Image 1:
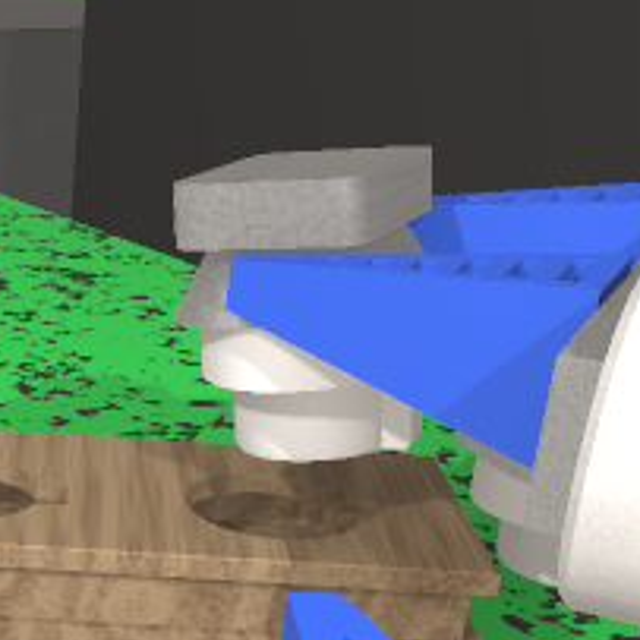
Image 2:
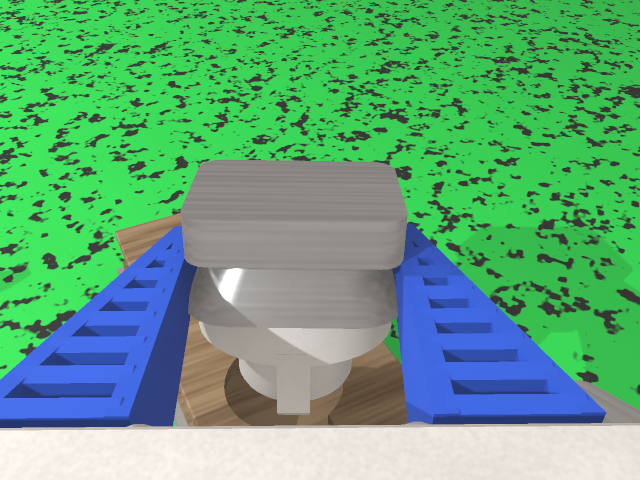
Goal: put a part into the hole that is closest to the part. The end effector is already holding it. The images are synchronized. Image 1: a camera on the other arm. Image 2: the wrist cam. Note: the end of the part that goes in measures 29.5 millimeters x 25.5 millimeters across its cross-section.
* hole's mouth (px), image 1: x=272, y=504
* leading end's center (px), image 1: x=314, y=441
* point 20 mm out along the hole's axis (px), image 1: x=288, y=388
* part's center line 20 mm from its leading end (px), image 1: x=310, y=318
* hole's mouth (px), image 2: x=284, y=381
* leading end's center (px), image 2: x=295, y=365
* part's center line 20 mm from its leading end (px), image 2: x=295, y=290
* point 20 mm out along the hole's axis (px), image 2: x=280, y=323
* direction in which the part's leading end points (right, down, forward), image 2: [-0.02, 0.88, 0.47]
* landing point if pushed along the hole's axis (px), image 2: x=297, y=396
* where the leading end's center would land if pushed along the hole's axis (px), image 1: x=305, y=504
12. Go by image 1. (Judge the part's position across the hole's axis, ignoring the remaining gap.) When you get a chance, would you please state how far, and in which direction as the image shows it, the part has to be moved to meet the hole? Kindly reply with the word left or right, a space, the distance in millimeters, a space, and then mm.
left 5.3 mm
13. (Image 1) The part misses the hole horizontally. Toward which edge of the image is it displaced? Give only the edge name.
right
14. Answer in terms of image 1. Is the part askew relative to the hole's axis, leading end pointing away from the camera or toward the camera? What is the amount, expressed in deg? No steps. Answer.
toward, 4°
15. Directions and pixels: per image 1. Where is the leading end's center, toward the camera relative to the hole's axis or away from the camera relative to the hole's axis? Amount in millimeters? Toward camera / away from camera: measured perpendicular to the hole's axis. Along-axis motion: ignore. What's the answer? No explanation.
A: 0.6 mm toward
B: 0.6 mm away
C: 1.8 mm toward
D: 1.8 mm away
D
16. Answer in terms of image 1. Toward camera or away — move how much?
1.8 mm toward the camera.
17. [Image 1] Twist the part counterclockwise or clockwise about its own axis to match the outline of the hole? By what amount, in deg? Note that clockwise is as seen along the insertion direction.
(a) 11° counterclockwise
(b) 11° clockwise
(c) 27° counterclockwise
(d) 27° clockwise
c
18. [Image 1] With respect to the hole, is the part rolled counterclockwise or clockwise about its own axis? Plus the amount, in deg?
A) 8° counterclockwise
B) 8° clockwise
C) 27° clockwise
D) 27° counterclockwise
C
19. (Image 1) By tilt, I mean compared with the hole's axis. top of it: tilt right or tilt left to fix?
right
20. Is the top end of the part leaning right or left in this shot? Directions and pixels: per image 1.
Left.
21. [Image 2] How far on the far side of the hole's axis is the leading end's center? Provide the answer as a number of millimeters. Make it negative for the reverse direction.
-4.8
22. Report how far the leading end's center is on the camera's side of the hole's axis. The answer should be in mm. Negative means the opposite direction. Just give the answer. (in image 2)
4.8
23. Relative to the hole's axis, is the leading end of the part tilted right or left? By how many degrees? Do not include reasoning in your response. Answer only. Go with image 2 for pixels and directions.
left, 2°
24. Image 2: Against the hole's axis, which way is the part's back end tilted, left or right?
right
